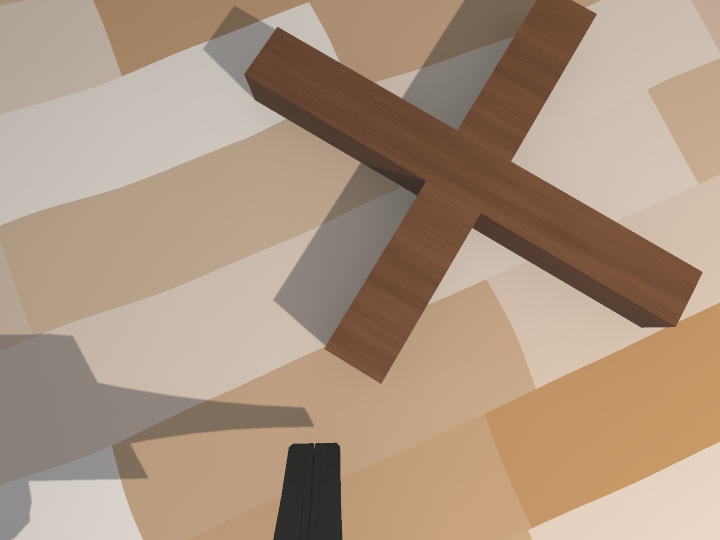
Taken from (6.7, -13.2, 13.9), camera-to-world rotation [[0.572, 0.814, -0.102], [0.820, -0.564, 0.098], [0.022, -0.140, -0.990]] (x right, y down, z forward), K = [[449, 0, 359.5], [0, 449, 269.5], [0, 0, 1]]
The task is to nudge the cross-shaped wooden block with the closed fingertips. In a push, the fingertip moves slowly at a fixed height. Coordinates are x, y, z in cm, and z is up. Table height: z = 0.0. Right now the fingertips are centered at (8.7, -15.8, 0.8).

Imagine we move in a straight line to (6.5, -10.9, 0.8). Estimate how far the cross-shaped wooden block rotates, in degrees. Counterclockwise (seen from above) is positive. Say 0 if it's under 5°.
0

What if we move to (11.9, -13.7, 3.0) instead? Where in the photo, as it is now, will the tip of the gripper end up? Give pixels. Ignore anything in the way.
(462, 538)

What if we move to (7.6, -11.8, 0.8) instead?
(408, 330)
